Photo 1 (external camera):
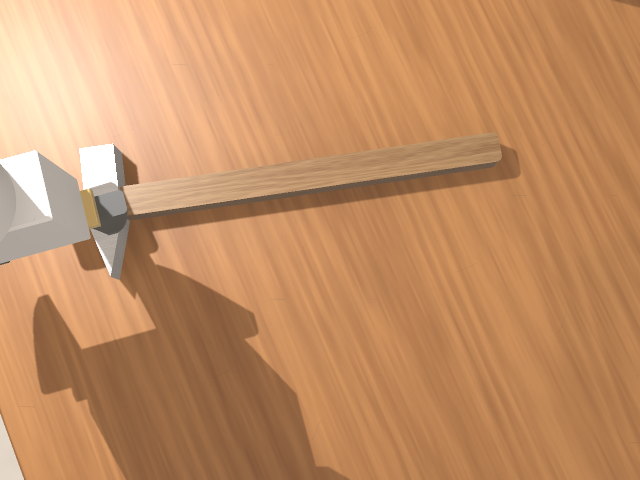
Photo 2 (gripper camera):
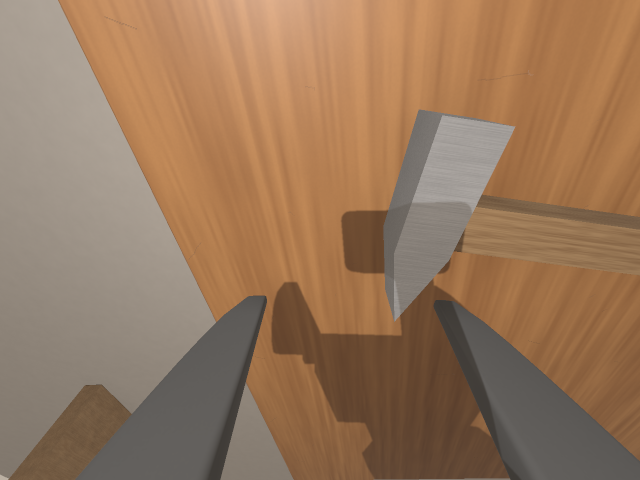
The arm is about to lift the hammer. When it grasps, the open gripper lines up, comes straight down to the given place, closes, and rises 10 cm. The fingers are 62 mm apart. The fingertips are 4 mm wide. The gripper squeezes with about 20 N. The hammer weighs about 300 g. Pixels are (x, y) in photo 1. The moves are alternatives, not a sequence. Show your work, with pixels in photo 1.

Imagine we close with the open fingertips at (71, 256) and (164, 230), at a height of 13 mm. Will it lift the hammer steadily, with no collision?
Way in: clear.
The fingers overlap it by 9 mm from their tips.
Width at the pads: 13 mm
Once gripped, the pads press on it about 15° from head-on.
Weight: about 300 g
Center of mass: (139, 197), 36 mm horizontally from the middle of where it's gripped
The pads can hold that.
Answer: Yes.

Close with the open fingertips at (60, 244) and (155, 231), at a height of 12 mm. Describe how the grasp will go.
Way in: clear.
The fingers overlap it by 10 mm from their tips.
Width at the pads: 16 mm
Once gripped, the pads press on it about 15° from head-on.
Weight: about 300 g
Center of mass: (139, 197), 33 mm horizontally from the middle of where it's gripped
The pads can hold that.
Answer: It's held firmly, and lifts cleanly.
